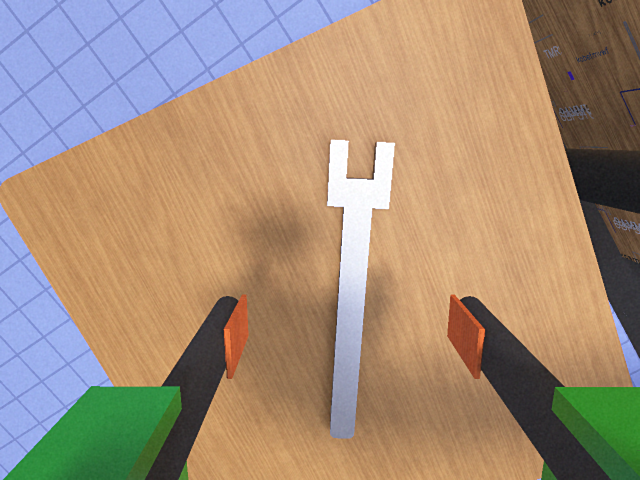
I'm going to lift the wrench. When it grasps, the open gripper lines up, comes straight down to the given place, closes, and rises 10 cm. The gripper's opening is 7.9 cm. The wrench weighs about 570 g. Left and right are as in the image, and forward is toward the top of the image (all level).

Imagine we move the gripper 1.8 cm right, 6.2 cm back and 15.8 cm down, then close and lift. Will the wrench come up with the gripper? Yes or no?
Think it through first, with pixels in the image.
Open fingertips: (308, 305) and (406, 305)
Their height above the table: 0.7 cm
Way in: clear.
The fingers overlap it by 0.6 cm from their tips.
Width at the pads: 2.0 cm
Once gripped, the pads press on it head-on.
Weight: about 570 g
Center of mass: (351, 287), 1.5 cm horizontally from the middle of where it's gripped
The pads can hold that.
Answer: Yes
